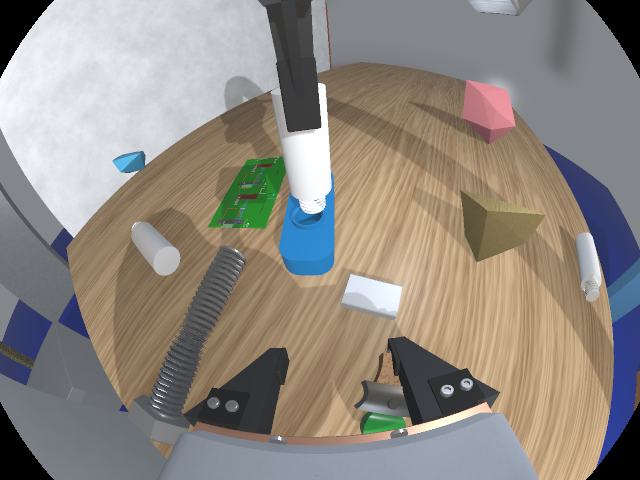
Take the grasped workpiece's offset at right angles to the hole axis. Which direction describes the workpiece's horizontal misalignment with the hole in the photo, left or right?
Right

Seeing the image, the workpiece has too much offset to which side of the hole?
The right

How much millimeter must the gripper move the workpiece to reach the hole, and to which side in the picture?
4 mm to the left
